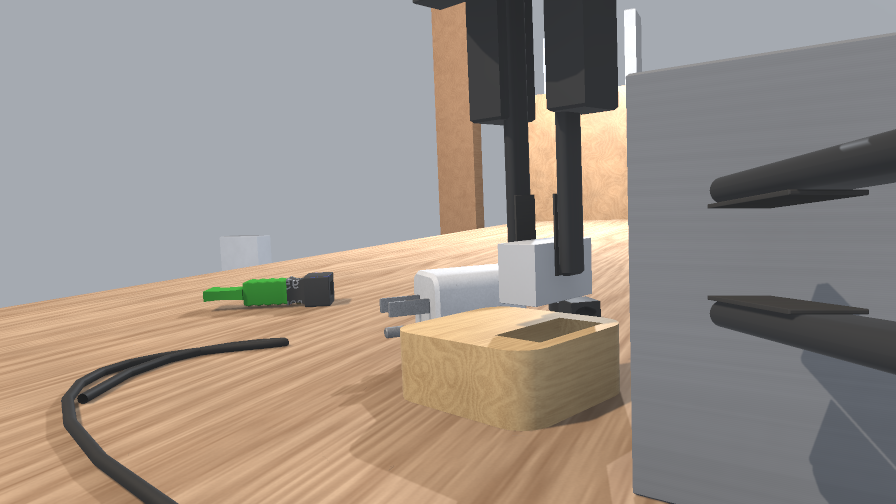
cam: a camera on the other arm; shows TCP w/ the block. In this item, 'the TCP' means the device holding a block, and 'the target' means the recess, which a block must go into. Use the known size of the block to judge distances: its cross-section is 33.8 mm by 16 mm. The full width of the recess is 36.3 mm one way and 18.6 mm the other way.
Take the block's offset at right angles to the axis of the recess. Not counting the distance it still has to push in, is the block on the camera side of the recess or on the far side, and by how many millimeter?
On the far side, 13.5 mm.

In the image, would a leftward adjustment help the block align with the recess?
No

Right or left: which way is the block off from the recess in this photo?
It's off to the left.

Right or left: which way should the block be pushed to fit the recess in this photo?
It should be pushed to the right.
